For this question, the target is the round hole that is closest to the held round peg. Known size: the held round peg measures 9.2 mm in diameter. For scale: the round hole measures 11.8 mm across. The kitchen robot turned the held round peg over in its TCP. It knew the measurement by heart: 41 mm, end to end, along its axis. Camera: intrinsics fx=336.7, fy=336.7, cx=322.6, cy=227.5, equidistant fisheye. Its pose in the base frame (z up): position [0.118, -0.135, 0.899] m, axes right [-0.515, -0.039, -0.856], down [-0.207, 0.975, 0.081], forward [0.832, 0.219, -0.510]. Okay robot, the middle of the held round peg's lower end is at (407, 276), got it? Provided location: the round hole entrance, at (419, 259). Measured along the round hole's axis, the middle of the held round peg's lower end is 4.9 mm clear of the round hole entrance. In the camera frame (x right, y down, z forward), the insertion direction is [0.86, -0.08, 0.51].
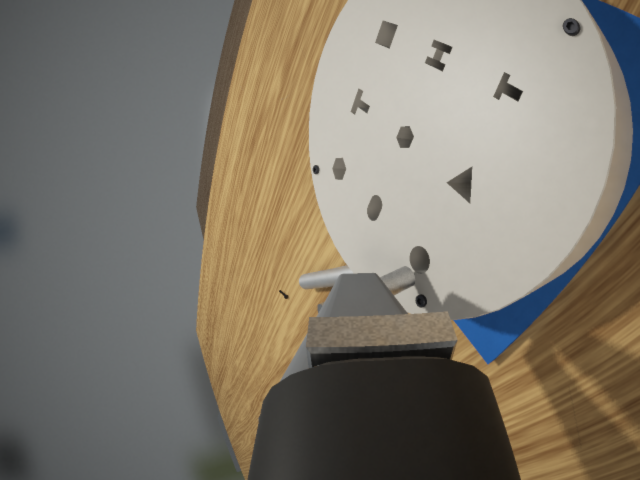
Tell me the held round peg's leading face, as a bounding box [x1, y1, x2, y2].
[400, 266, 415, 286]
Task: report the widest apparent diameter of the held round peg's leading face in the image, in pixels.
22
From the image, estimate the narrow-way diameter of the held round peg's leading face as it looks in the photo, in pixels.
13
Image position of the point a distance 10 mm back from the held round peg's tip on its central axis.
(389, 285)
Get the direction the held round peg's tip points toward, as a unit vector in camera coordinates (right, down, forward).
[0.86, -0.28, 0.43]
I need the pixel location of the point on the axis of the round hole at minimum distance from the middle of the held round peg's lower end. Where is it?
(411, 261)
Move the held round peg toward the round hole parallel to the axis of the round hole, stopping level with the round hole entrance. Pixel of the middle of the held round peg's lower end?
(415, 274)
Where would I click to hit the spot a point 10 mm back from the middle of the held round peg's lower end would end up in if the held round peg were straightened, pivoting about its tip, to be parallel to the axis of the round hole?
(390, 280)
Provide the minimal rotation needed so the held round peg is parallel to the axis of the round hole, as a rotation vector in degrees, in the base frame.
[12, -2, 0]
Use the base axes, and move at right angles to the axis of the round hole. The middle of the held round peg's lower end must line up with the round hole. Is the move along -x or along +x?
-x
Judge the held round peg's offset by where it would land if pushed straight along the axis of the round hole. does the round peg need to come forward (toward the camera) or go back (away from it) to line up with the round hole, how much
forward, 4 mm
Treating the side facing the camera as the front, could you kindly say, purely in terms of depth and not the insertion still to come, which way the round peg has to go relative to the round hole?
Toward the front
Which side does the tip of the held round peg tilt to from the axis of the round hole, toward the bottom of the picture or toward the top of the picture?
Up
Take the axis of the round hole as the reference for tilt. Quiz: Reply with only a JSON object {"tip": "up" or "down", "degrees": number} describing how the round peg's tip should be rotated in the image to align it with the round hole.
{"tip": "down", "degrees": 10}
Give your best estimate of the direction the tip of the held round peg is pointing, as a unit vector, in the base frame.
[-0.03, -0.21, -0.98]
